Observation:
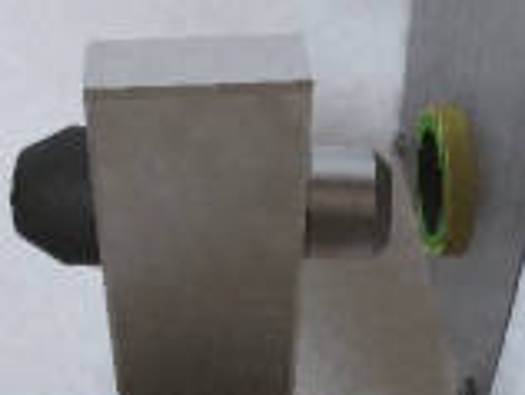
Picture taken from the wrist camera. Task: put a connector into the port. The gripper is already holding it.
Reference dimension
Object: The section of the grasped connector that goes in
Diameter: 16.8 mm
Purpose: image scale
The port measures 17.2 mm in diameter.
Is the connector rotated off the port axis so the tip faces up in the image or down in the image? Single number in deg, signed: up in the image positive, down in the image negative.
-3.4

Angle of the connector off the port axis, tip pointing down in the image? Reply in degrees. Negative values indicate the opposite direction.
3.4

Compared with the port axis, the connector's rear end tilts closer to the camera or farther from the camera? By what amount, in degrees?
farther, 5.6°

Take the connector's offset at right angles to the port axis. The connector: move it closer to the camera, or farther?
Farther
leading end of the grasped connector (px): (388, 205)
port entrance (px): (429, 181)
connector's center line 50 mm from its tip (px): (47, 193)
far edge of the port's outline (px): (418, 182)
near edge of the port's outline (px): (442, 180)
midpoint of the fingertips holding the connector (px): (185, 173)
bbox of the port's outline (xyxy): [418, 126, 442, 236]
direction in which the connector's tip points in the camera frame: [1.00, 0.02, -0.08]
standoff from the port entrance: 8.5 mm
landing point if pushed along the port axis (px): (446, 202)
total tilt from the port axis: 6.6°
